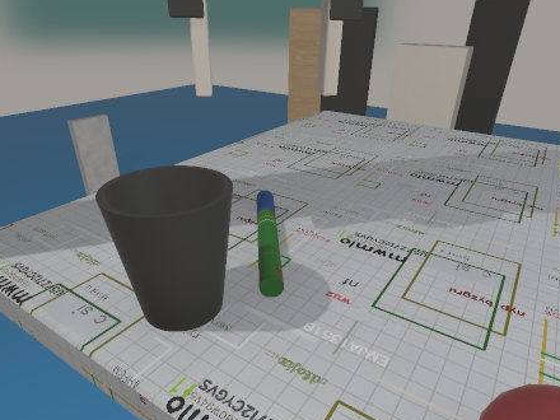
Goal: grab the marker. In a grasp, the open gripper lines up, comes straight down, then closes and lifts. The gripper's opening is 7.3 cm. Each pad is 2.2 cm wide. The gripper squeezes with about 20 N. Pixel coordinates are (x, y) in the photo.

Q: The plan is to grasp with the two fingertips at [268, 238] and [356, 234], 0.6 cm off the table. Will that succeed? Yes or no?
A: No
